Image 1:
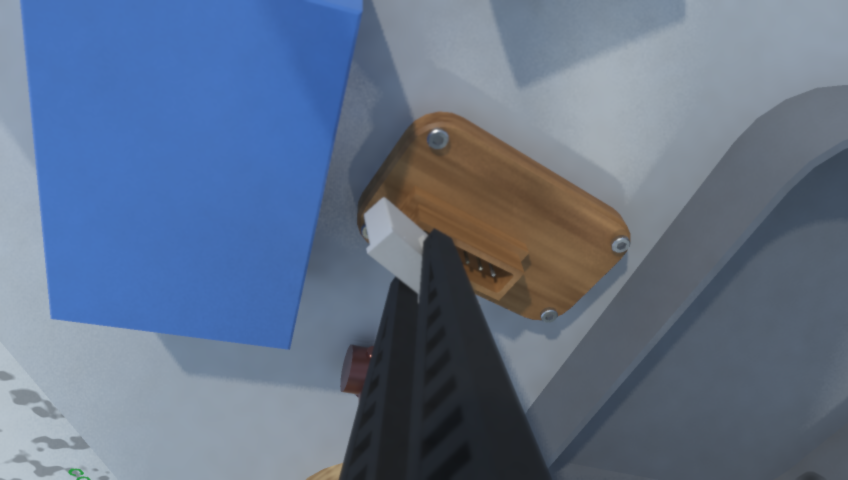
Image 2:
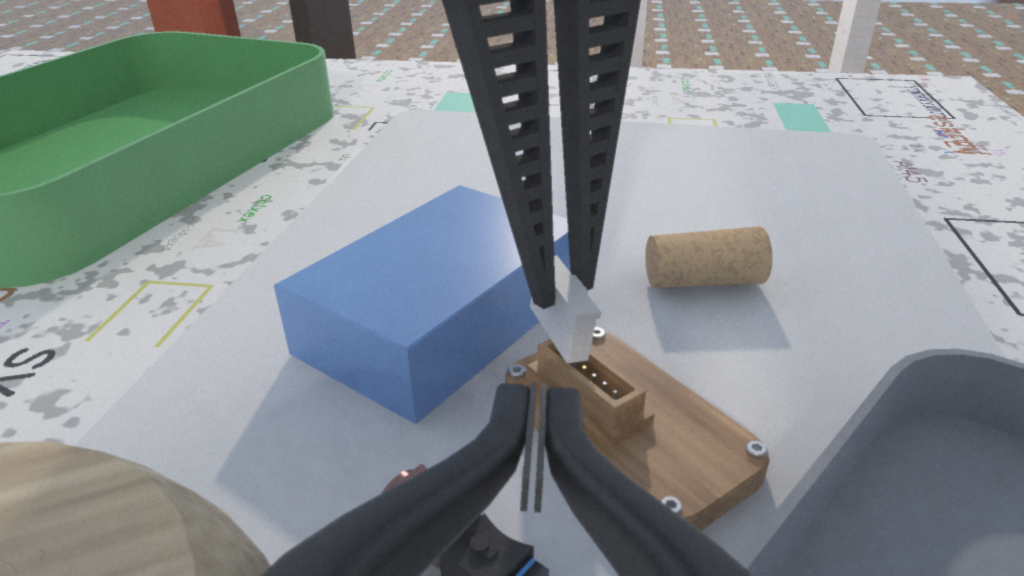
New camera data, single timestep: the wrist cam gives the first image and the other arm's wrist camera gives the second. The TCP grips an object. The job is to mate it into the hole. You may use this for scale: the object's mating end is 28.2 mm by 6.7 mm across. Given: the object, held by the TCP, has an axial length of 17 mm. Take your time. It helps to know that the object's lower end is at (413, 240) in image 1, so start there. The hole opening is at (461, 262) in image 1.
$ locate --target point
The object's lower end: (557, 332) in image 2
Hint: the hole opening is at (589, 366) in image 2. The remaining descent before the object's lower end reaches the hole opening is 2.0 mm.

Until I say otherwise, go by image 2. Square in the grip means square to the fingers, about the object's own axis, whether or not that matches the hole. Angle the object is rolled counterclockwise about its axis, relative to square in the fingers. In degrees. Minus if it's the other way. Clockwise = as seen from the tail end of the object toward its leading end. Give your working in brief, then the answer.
Across its leading end, its midline runs from (546, 333) to (568, 331)
Square in the fingers, that would run from (548, 335) to (566, 329)
So it's rolled about 16° clockwise
Answer: -16
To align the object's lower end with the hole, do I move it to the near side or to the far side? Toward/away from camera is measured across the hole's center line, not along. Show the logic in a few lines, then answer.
Image 2: leading end at (557, 332), hole at (589, 366)
Image 1: leading end at (413, 240), hole at (461, 262)
Let g be the gap along the axis, d the offset away from image 2's camera, and s the offset to the right in image 2
s ≈ -9.3 mm
In image 2 it looks 9.1 mm out along the axis: 0.78 g + 0.63 d + 0.02 s = 9.1
In image 1 it looks -7.6 mm out along the axis: 0.63 g - 0.77 d - 0.06 s = -7.6
Solving: g = 2.0 mm, d = 12.2 mm
Answer: near side
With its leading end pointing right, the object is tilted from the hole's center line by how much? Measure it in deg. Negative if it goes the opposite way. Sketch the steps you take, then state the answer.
Leading end at (557, 332)
10 mm back along its center line: (562, 303)
If it were straight, that would be at (558, 303)
The difference has a component of 4.4 px right
At about 3.6 px/mm, that's 4.4 / 3.6 = 1.2 mm
Its tail end leans asin(1.2 / 10) = 7° that way, so its leading end points left
Answer: -7
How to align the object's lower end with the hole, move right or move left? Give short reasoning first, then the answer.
Leading end at (557, 332), hole at (589, 366)
Gap along the axis ≈ 2.0 mm
Pushed straight in, it lands at (557, 338)
Its miss has a component of 33.2 px left
Scale that way ≈ 3.59 px/mm
Offset = 33.2 / 3.59 = 9.2 mm
Answer: right
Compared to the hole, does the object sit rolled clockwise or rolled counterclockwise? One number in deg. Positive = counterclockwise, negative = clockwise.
-15
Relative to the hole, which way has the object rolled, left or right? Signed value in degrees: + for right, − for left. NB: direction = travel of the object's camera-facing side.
-15
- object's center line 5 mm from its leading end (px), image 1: (417, 251)
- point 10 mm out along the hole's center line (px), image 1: (467, 288)
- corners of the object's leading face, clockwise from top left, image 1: (362, 214), (383, 195), (460, 263), (440, 279)
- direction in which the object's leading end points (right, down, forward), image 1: [-0.20, -0.53, 0.82]
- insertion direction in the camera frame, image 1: [-0.09, -0.59, 0.80]
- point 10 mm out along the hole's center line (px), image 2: (591, 337)
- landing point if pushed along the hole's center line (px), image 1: (413, 235)
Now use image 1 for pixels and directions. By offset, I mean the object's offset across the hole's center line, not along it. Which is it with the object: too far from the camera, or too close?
Too close to the camera, 10.9 mm.
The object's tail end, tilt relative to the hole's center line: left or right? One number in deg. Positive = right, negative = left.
7
